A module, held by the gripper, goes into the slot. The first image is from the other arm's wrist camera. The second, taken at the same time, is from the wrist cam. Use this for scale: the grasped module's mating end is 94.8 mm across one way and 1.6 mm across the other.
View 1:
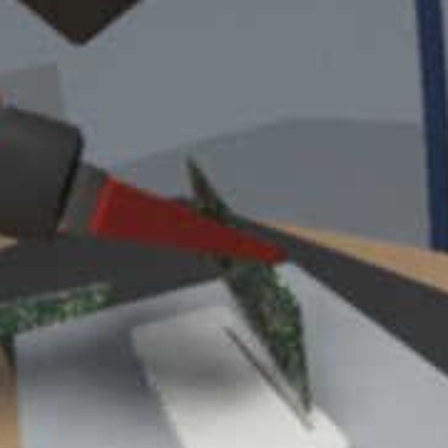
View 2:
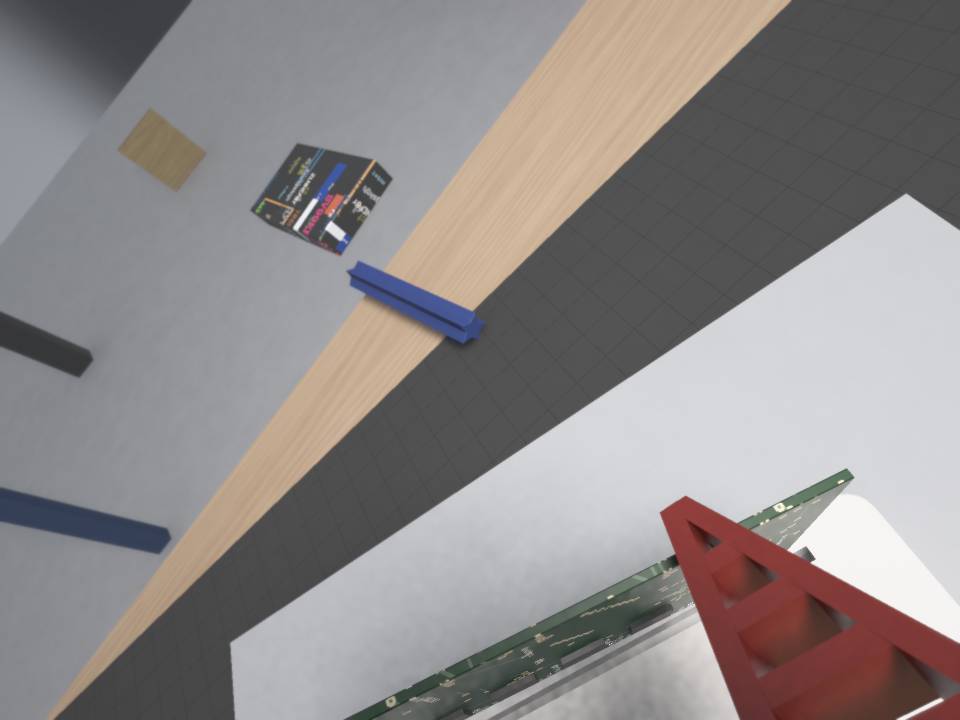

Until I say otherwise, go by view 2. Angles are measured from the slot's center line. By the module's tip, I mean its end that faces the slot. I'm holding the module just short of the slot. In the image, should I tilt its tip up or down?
Up
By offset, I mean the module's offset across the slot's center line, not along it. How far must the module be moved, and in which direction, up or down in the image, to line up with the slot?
2 mm up
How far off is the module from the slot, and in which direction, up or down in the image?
2 mm down
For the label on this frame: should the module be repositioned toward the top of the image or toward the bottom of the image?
Top
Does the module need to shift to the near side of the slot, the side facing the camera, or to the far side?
near
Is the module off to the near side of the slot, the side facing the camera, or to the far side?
far
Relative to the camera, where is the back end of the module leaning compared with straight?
Toward the camera
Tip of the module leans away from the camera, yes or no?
Yes
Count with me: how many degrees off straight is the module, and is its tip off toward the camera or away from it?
20 degrees, away from the camera.
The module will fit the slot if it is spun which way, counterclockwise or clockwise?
clockwise
